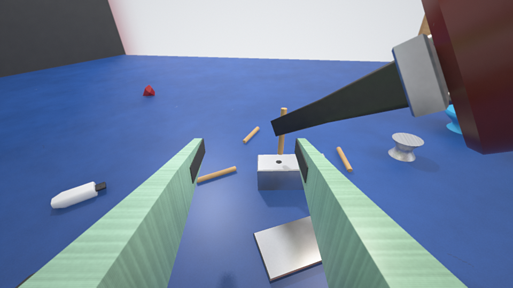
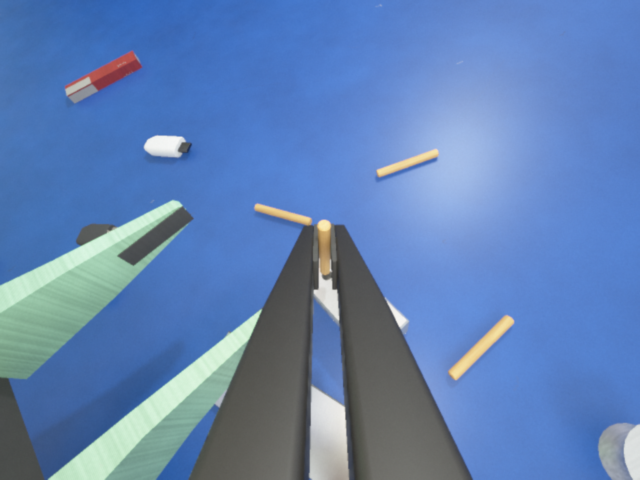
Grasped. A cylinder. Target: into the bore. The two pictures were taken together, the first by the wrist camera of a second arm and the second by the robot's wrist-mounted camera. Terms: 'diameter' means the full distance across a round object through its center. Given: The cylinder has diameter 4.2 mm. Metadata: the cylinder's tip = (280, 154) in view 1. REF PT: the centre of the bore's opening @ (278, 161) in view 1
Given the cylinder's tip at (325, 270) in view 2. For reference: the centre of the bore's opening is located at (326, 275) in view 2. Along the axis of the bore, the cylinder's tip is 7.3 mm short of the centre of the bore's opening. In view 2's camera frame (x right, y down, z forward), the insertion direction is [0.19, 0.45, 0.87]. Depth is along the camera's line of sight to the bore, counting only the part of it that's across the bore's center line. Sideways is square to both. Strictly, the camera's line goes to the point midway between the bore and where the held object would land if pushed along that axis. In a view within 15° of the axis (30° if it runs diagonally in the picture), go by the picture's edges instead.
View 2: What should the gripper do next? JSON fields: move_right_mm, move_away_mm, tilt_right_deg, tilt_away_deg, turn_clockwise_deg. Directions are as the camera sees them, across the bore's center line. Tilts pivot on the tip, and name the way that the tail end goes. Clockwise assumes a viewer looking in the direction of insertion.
{"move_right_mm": -0.2, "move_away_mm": 0.8, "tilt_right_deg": -10, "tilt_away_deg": 1, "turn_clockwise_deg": 0}
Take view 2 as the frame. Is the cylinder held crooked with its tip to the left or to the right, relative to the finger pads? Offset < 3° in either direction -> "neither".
neither
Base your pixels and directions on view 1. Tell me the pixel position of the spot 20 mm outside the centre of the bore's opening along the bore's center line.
(279, 139)
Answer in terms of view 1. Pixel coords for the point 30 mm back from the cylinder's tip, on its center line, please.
(283, 114)
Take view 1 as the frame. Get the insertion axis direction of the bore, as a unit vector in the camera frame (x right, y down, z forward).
[0.04, 0.85, 0.52]
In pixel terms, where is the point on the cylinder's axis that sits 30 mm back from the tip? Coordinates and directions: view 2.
(324, 232)
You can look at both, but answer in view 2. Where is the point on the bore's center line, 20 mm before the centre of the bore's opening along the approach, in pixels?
(317, 256)
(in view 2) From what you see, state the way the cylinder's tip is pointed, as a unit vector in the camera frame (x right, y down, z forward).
[0.02, 0.50, 0.86]
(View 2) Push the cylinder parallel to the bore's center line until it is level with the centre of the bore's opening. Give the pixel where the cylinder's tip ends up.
(328, 276)
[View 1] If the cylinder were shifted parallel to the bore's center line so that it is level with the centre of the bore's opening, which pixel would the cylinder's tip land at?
(279, 161)
